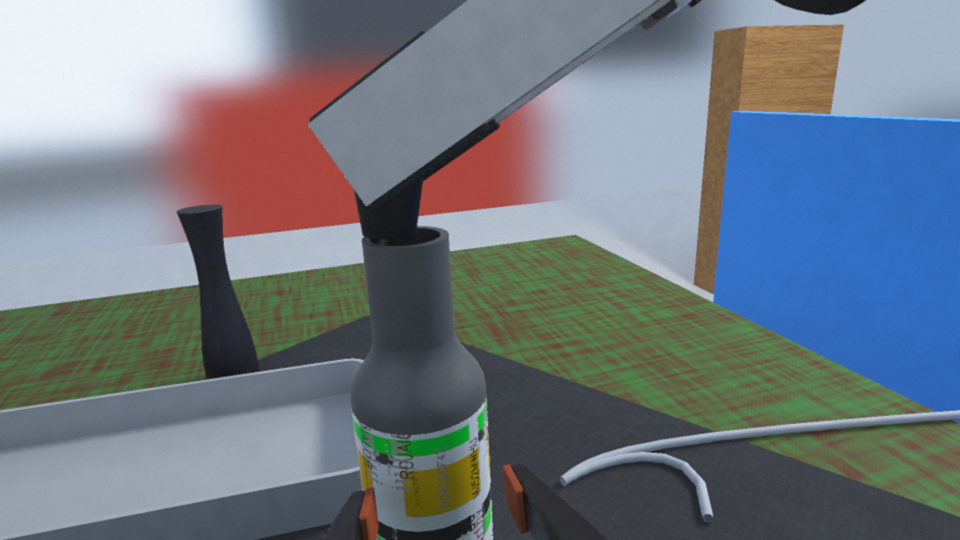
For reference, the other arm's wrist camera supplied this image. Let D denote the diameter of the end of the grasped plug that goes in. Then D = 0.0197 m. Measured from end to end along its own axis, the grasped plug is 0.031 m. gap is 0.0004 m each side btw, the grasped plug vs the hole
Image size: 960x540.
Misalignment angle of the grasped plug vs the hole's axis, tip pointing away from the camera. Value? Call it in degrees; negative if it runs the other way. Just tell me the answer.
-3

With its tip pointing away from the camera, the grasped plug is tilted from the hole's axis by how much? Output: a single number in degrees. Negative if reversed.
-3

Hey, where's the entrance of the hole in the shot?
(405, 236)

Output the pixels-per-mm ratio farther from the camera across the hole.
0.9

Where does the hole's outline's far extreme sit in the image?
(404, 228)

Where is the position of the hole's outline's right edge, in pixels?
(440, 233)

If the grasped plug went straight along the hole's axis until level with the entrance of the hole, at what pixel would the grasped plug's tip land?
(389, 236)

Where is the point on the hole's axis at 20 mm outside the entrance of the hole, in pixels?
(399, 166)

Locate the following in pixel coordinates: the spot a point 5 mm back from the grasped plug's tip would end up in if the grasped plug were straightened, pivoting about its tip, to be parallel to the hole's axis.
(387, 217)

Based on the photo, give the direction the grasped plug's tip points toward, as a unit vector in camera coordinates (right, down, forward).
[-0.01, 0.97, 0.26]

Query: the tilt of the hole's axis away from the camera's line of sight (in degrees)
76°

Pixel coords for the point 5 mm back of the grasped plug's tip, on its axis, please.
(389, 217)

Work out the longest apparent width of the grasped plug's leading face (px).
54 px

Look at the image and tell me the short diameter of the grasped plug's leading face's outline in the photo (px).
10 px

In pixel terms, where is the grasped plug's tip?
(389, 234)
